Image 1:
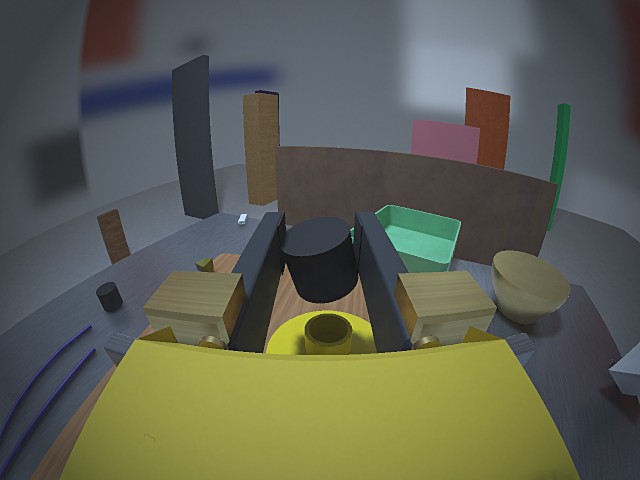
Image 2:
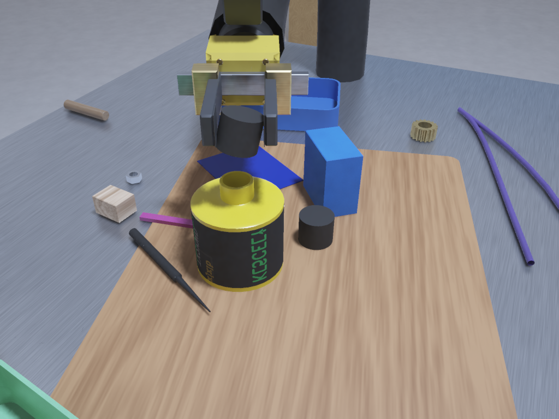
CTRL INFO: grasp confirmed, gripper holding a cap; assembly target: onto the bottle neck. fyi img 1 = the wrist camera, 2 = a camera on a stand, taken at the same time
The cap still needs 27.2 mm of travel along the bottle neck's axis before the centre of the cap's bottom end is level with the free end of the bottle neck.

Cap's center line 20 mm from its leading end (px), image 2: (242, 120)
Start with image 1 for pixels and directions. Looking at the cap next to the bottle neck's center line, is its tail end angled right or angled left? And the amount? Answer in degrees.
Left, 13°
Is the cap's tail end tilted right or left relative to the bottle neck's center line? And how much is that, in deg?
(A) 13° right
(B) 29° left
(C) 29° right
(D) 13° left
D
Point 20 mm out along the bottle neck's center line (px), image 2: (235, 154)
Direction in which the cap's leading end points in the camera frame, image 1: [0.22, 0.83, 0.51]
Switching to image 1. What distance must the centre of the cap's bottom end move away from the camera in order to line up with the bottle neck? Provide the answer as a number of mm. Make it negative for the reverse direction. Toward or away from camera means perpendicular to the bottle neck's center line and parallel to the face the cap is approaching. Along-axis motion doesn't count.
-4
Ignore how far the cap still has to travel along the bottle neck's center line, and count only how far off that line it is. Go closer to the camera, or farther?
Closer.
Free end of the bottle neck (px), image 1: (328, 328)
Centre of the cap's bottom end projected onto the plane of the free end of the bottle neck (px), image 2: (237, 182)
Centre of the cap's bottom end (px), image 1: (326, 280)
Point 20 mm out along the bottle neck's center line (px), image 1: (329, 298)
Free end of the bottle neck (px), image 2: (236, 179)
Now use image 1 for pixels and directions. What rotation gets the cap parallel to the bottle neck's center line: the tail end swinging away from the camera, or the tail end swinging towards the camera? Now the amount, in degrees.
Away, 7°
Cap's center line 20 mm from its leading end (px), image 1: (316, 244)
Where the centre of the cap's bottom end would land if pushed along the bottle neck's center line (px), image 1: (326, 323)
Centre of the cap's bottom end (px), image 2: (236, 148)
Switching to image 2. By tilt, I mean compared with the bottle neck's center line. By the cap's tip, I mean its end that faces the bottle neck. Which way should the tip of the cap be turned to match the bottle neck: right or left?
Right
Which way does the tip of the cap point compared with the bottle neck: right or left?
Left
